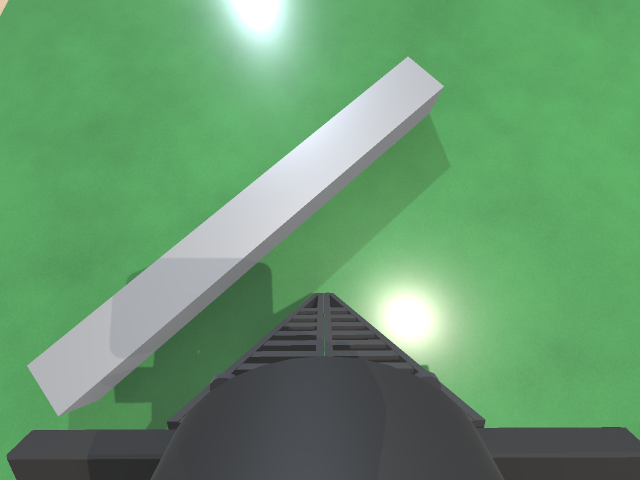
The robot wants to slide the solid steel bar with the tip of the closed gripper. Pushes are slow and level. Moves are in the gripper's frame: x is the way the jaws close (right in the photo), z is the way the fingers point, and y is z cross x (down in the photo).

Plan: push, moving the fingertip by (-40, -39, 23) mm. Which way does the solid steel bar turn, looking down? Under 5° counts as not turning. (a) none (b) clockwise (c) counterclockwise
b
